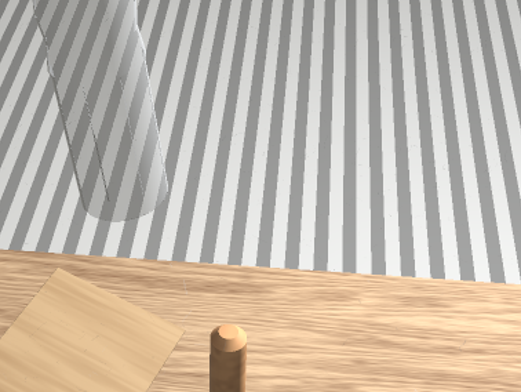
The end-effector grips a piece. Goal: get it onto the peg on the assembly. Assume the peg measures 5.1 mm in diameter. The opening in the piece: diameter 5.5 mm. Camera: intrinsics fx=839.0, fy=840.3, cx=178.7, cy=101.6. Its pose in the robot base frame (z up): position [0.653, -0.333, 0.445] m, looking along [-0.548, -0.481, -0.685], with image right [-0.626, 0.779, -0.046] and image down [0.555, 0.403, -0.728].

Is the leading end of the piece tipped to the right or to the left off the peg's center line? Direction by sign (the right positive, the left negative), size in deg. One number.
7
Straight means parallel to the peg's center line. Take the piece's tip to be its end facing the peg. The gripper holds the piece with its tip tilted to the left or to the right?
The tip is tilted to the right.
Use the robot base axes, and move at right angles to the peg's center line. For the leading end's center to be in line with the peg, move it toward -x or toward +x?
+x
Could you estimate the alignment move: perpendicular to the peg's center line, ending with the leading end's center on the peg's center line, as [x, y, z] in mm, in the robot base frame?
[6.0, 24.1, 4.3]
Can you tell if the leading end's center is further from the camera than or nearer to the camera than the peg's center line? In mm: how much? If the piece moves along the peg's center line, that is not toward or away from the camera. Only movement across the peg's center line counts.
Further, 20.7 mm
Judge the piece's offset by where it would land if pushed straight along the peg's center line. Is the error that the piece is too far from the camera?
Yes
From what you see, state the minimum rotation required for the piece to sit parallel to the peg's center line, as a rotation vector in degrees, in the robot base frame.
[-6, -4, -2]
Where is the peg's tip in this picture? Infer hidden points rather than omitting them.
(228, 331)
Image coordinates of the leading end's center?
(125, 195)
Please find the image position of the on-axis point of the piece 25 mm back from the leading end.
(94, 48)
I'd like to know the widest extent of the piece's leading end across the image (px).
87 px
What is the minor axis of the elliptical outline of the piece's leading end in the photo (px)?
50 px
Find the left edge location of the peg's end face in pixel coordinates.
(218, 331)
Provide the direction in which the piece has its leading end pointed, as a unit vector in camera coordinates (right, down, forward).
[0.14, 0.86, 0.48]
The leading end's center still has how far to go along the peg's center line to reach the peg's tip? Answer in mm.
8.1 mm
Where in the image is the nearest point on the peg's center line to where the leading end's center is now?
(229, 286)
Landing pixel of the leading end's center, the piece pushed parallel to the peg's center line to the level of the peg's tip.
(127, 237)
